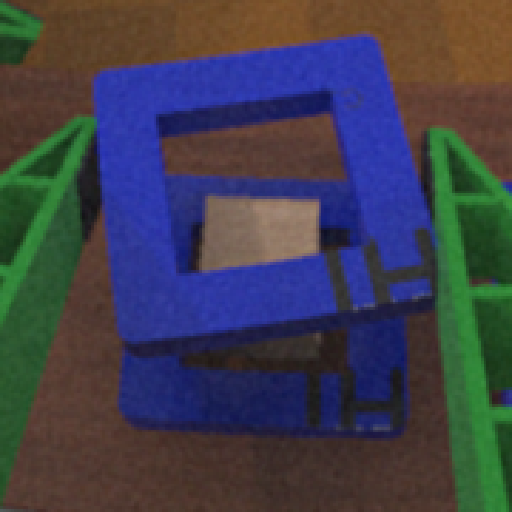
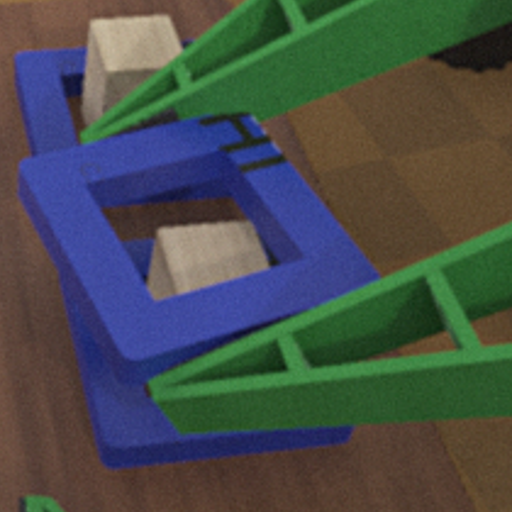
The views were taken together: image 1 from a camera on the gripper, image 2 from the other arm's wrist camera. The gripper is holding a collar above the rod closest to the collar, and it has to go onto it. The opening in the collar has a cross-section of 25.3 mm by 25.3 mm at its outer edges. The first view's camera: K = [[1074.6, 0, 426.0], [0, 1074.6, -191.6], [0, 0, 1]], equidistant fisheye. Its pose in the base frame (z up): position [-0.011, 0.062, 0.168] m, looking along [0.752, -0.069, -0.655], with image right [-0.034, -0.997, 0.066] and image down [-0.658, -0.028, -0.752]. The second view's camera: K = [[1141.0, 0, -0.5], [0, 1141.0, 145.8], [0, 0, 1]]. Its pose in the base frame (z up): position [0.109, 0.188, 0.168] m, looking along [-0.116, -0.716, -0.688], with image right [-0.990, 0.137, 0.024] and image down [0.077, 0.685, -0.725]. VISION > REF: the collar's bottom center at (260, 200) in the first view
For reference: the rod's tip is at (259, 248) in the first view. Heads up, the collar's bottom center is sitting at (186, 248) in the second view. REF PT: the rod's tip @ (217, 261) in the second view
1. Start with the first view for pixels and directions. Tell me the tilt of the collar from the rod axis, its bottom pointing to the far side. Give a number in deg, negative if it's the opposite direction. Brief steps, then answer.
If it were straight, the collar would be seen about 28° from end-on
It's seen about 28° from end-on
Its rear end leans 28 - 28 = 0°
Answer: 0
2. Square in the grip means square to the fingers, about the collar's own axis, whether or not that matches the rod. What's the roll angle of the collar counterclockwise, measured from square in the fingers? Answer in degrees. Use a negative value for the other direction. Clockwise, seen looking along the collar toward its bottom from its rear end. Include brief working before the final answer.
Across its bottom, its midline runs from (111, 221) to (407, 176)
Square in the fingers, that would run from (111, 192) to (411, 204)
So it's rolled about 13° counterclockwise
Answer: 13
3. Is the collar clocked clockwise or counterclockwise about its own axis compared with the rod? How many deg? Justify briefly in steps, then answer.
Across its bottom, its midline runs from (111, 221) to (407, 176)
Matched to the rod, that would run from (111, 192) to (411, 204)
So it's rolled about 13° counterclockwise
Answer: counterclockwise, 13°
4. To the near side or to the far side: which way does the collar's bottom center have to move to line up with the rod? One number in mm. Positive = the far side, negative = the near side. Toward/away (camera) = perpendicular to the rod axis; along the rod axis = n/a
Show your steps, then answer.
The first view: bottom at (260, 200), rod at (259, 248)
The second view: bottom at (186, 248), rod at (217, 261)
Let g be the gap along the axis, d the offset away from the first view's camera, and s the offset to the right in the first view
s ≈ 1.0 mm
In the first view it looks 6.7 mm out along the axis: 0.43 g + 0.9 d - 0.01 s = 6.7
In the second view it looks 0.7 mm out along the axis: 0.67 g - 0.43 d + 0.6 s = 0.7
Solving: g = 3.8 mm, d = 5.7 mm
Answer: -5.7
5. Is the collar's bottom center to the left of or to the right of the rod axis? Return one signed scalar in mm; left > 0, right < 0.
-1.0
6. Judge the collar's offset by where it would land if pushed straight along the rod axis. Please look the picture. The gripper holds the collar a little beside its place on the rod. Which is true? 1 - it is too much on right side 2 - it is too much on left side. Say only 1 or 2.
1
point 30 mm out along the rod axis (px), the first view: (244, 139)
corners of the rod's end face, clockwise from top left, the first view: (206, 196), (318, 200), (315, 302), (198, 297)
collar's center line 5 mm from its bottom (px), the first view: (258, 184)
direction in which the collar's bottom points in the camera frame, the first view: [-0.08, 0.75, 0.66]
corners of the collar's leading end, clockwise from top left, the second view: (13, 190), (237, 134), (375, 313), (121, 391)
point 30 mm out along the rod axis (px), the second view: (250, 124)
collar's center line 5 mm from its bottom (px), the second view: (190, 227)
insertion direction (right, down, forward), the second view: [-0.02, 0.72, 0.69]
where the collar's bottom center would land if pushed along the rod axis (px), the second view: (183, 264)
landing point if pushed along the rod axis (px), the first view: (261, 213)
